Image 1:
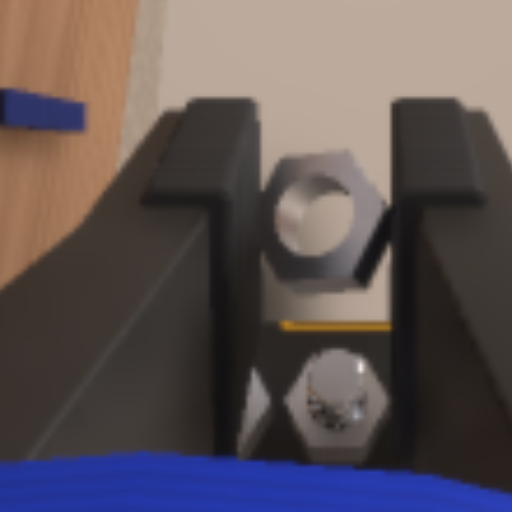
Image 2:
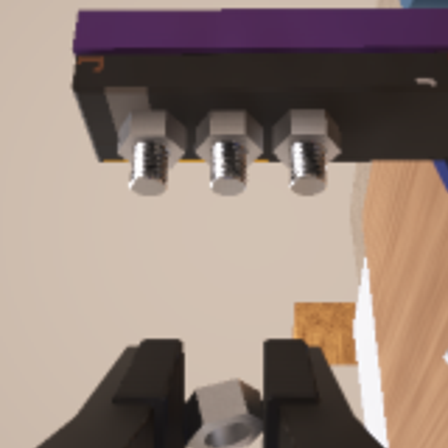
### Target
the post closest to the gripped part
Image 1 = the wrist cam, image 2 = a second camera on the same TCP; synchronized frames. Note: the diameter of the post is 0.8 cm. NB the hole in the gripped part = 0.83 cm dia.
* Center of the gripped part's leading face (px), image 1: (333, 231)
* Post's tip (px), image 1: (335, 376)
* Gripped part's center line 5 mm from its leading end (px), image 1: (319, 219)
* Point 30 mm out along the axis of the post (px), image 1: (329, 277)
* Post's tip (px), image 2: (228, 187)
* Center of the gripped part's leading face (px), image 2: (218, 400)
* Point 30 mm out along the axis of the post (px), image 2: (225, 321)
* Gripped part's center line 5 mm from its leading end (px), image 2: (225, 425)
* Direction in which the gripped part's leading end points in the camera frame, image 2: [-0.26, -0.72, 0.64]
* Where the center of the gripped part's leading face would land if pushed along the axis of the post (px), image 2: (223, 181)
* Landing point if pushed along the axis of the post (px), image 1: (341, 393)
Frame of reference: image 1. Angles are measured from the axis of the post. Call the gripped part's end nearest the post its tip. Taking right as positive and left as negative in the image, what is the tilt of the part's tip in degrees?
16°
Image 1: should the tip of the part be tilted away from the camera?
no
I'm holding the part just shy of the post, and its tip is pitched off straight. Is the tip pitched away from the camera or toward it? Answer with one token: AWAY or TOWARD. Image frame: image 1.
AWAY
